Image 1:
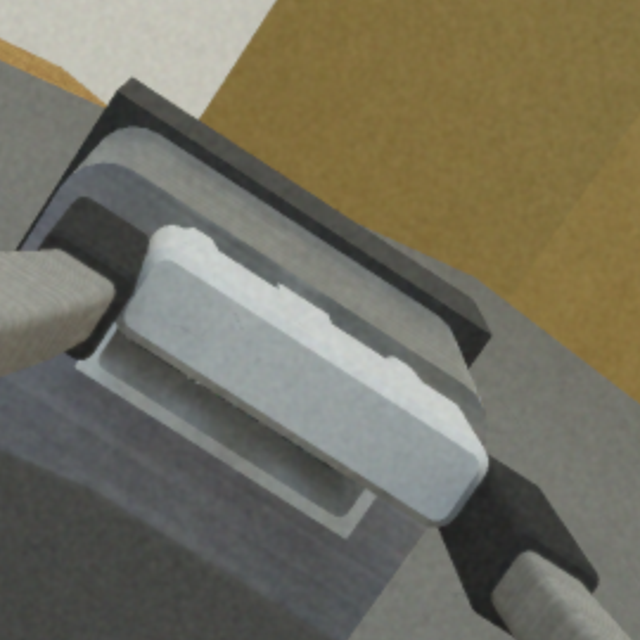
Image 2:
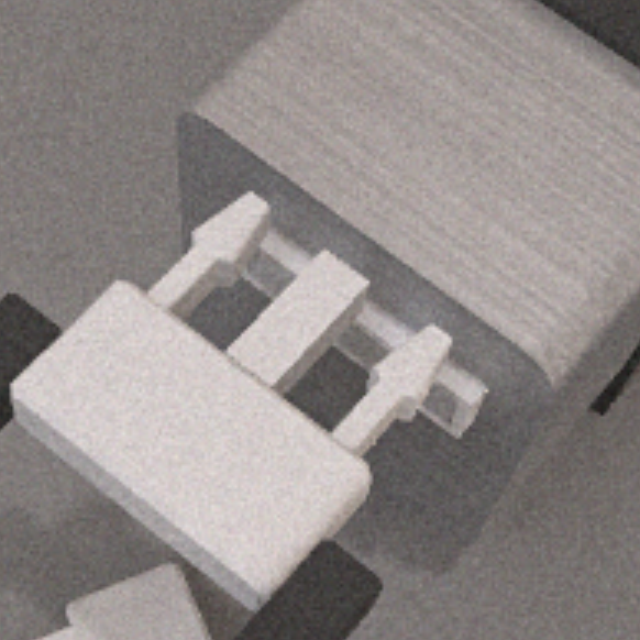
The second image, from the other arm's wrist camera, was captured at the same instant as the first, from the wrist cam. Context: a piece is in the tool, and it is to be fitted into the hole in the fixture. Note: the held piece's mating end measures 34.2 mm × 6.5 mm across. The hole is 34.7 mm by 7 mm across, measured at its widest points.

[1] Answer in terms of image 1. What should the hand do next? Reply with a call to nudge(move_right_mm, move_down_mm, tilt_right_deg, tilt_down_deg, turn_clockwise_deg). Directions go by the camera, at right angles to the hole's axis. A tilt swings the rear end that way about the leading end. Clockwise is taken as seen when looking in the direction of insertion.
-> nudge(-6.0, 11.8, -2, 3, 0)
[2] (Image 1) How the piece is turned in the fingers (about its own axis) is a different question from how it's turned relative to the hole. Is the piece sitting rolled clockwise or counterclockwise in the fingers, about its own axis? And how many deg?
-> 0 degrees
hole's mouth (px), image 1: (235, 418)
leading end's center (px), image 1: (287, 321)
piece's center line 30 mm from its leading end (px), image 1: (299, 373)
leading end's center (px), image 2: (345, 278)
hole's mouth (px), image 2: (347, 334)
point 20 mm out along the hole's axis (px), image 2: (247, 444)
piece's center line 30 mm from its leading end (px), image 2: (182, 450)
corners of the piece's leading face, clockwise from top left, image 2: (248, 189), (453, 339), (442, 366), (245, 221)
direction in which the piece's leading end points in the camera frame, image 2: [0.64, -0.72, 0.26]
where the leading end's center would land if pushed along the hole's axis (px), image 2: (348, 275)
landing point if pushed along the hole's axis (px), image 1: (287, 320)
